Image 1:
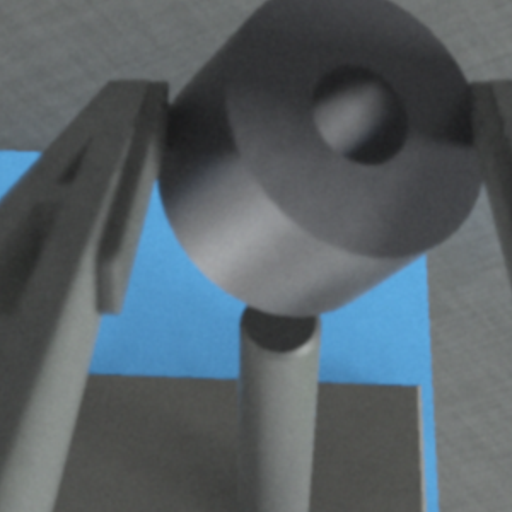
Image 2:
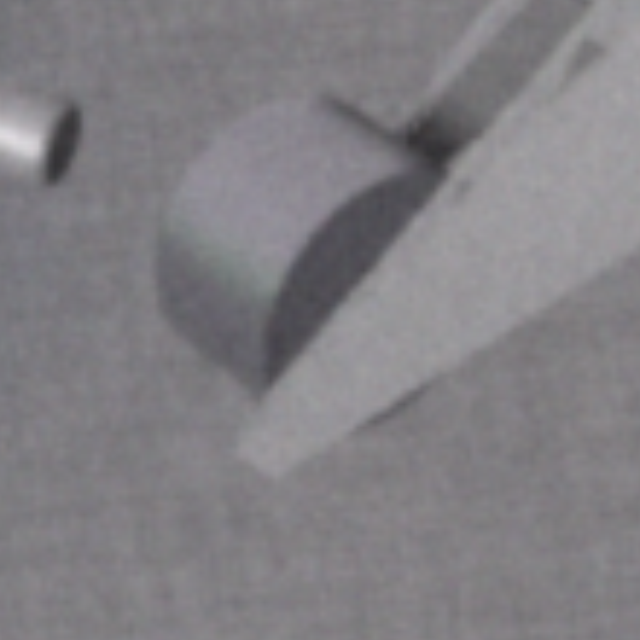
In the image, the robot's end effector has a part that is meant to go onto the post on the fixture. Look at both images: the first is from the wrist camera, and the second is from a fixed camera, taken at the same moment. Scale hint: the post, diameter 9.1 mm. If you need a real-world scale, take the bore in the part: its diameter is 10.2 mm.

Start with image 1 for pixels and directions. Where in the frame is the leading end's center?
(280, 182)

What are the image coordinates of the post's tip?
(280, 321)

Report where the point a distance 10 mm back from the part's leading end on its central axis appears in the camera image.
(325, 143)

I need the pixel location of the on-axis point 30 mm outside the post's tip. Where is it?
(288, 140)

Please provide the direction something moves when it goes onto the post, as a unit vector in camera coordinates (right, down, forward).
[-0.04, 0.78, 0.63]

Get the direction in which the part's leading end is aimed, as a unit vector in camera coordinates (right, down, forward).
[-0.46, 0.52, 0.72]

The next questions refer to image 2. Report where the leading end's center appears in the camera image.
(268, 224)

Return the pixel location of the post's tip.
(63, 146)

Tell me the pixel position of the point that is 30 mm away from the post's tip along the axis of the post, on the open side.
(345, 245)

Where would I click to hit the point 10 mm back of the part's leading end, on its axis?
(333, 270)

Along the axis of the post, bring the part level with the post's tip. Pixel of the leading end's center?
(67, 153)

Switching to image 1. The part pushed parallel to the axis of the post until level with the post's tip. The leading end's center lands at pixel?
(275, 307)

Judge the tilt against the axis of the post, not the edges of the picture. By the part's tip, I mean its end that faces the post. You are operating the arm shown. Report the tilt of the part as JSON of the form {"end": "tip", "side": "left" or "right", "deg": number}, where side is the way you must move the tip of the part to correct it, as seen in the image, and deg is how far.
{"end": "tip", "side": "right", "deg": 25}

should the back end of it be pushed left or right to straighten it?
left

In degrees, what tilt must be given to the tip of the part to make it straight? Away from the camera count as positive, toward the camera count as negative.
-14°

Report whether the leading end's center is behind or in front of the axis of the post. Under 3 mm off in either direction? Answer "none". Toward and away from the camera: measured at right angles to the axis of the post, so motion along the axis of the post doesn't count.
none

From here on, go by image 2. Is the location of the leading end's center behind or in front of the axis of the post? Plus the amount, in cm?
behind, 0.18 cm

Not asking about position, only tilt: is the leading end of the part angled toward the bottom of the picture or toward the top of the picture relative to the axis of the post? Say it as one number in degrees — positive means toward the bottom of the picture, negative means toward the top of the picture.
-12
